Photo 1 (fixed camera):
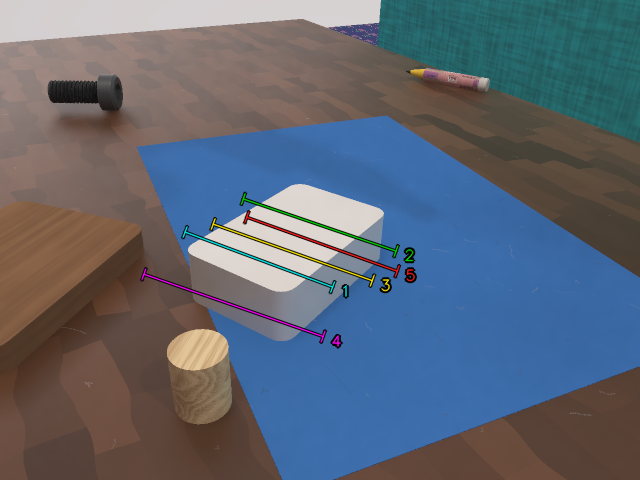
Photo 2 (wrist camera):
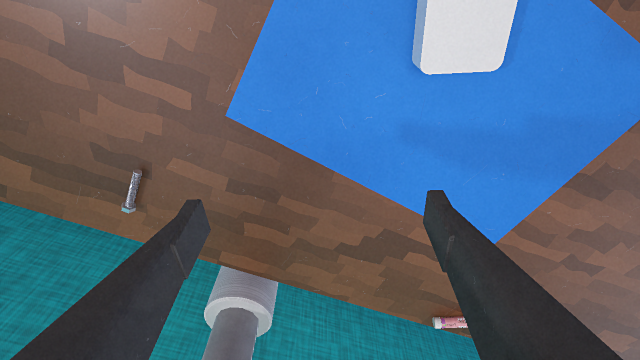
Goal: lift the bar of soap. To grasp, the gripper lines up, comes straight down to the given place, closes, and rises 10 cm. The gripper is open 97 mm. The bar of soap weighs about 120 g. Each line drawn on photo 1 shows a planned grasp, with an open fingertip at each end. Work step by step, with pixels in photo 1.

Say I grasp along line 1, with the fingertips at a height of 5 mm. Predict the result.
Open fingertips: [185, 232] and [332, 287]
Way in: a finger hits the bar of soap at [350, 243].
Answer: A finger hits the bar of soap on the way in.
